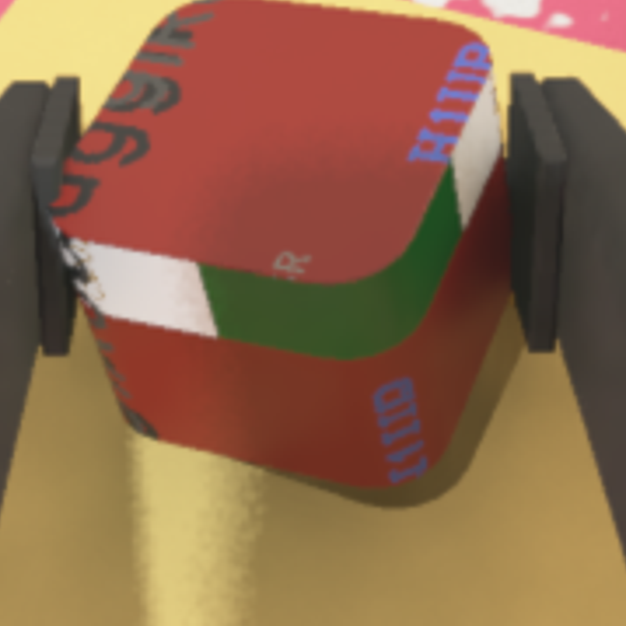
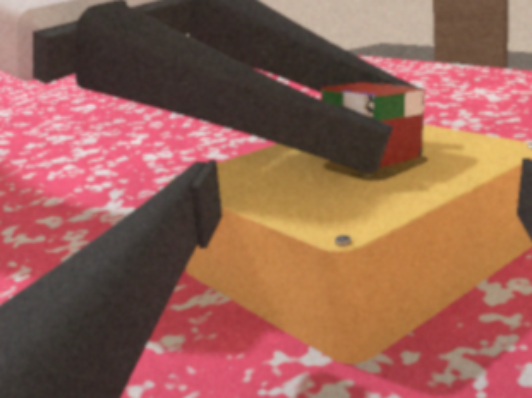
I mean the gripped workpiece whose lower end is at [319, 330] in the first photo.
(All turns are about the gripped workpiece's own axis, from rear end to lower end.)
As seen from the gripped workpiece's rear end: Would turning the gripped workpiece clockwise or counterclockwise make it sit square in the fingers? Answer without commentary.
counterclockwise
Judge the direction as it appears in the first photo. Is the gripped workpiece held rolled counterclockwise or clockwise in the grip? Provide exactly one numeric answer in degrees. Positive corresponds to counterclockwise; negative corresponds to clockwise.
-23
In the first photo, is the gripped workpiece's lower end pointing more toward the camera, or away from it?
away
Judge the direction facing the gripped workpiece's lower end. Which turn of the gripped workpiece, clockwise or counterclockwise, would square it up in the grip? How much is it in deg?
23 degrees clockwise
